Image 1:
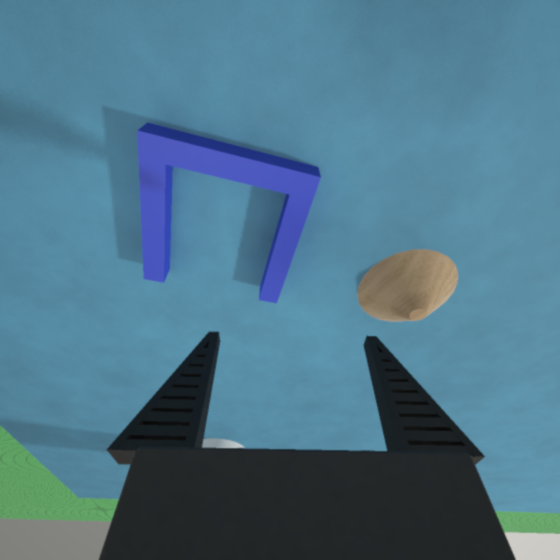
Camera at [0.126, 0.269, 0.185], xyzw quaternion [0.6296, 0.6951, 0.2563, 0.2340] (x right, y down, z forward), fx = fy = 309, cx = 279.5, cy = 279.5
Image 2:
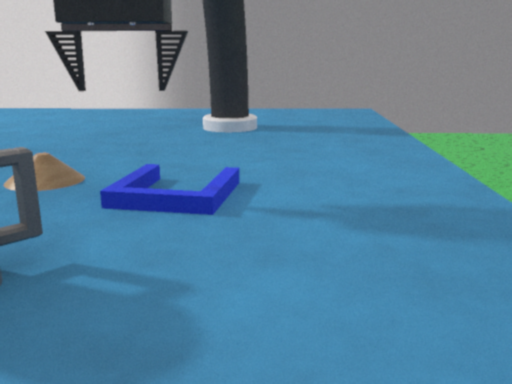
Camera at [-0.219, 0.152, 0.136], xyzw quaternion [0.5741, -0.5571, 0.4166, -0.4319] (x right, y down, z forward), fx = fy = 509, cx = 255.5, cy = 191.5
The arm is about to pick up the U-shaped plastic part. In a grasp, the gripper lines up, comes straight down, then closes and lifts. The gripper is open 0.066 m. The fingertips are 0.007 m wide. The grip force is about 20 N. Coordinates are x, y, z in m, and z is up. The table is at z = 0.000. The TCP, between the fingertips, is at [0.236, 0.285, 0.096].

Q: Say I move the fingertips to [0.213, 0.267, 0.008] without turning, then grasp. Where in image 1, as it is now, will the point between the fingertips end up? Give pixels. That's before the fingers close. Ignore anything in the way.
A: [263, 200]

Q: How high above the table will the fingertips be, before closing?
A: 0.008 m

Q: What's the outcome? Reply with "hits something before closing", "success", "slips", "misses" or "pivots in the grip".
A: success
